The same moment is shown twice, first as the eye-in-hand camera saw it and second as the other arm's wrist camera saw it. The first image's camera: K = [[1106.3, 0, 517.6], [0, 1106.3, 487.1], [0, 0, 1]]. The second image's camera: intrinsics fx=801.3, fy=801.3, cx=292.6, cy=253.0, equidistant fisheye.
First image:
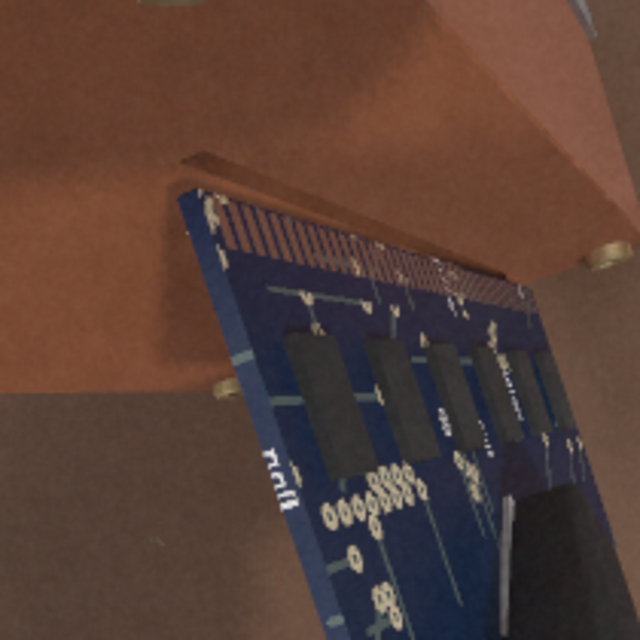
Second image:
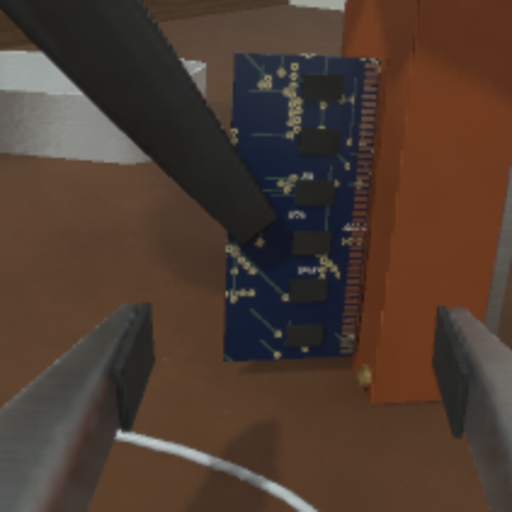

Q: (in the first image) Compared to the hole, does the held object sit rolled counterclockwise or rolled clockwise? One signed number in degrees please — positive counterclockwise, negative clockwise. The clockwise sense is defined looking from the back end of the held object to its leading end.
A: 1
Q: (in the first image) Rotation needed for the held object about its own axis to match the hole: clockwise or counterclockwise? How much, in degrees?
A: clockwise, 1°
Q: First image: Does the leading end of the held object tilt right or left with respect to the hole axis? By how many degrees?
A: left, 2°
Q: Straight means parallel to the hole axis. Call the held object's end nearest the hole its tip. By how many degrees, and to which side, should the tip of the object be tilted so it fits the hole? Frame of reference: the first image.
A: 2° to the right
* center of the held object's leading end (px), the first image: (417, 258)
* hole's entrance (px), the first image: (413, 242)
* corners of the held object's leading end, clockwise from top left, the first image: (192, 200), (213, 191), (526, 286), (515, 290)
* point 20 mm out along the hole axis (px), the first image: (471, 431)
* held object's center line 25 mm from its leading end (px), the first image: (496, 492)
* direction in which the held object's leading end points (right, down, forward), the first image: [-0.32, -0.95, -0.01]
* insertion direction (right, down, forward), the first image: [-0.29, -0.96, -0.02]
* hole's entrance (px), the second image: (372, 215)
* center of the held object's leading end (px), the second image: (366, 215)
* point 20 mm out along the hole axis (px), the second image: (300, 215)
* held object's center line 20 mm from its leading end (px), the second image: (294, 215)
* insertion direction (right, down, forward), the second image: [0.98, 0.00, 0.19]
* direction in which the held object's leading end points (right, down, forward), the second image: [0.98, -0.02, 0.21]
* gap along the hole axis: 1.7 mm
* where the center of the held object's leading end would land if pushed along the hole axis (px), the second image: (372, 215)
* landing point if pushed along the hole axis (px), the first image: (413, 242)
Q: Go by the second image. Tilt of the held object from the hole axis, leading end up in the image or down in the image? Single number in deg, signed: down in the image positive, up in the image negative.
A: -1
